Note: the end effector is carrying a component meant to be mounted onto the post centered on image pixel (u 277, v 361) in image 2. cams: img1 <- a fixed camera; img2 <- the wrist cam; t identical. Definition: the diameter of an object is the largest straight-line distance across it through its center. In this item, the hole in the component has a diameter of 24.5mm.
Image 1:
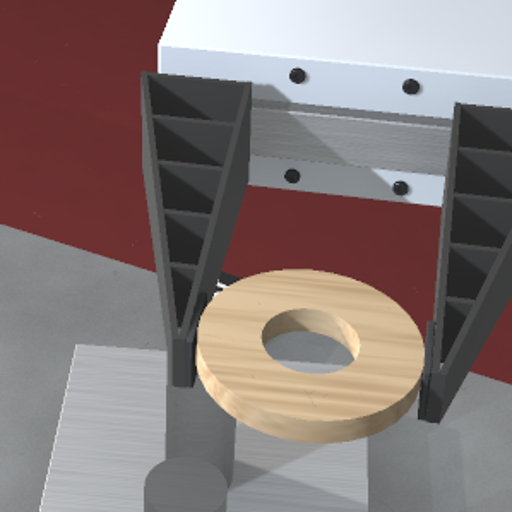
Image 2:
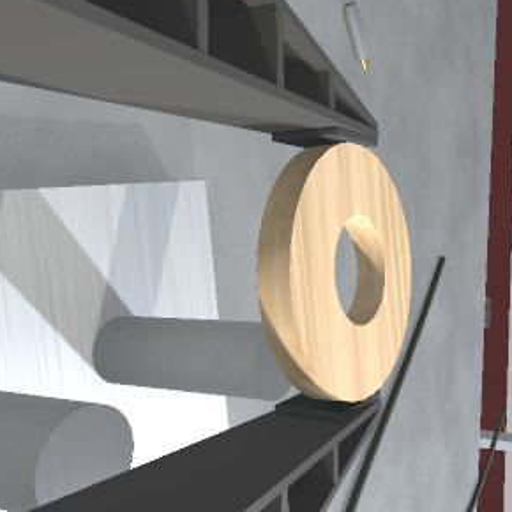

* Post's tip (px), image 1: (185, 487)
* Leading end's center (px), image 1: (307, 363)
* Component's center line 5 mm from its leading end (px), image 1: (309, 348)
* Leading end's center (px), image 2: (332, 270)
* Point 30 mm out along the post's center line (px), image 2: (375, 369)
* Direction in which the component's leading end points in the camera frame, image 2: [-0.91, 0.05, 0.42]
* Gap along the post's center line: 29.5 mm
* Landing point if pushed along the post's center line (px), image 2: (227, 270)
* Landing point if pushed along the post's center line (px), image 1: (300, 447)
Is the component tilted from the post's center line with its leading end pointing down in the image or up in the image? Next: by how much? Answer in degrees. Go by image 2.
Down, 1°
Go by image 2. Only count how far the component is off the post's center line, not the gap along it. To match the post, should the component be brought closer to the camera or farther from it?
Farther
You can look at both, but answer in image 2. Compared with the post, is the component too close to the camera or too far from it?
Too close
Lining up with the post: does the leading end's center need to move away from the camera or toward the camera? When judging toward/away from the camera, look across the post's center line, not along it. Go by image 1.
Toward
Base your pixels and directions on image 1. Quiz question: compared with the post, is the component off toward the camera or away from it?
Away from it
